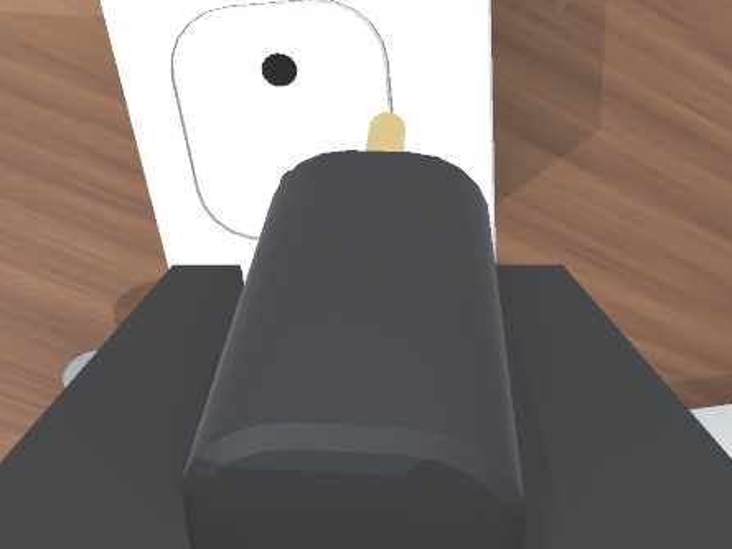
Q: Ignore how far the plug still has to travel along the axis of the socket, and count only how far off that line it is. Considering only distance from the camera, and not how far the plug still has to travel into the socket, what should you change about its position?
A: Move it farther from the camera

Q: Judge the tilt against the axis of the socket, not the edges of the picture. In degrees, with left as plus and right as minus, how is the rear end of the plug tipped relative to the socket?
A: +3°

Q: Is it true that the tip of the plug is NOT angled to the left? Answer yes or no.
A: yes

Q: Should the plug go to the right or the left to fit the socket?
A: It should go to the left.

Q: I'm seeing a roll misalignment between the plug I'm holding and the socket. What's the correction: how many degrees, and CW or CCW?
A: 5° CCW

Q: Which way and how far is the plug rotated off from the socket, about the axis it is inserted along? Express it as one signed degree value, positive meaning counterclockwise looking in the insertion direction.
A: -5°
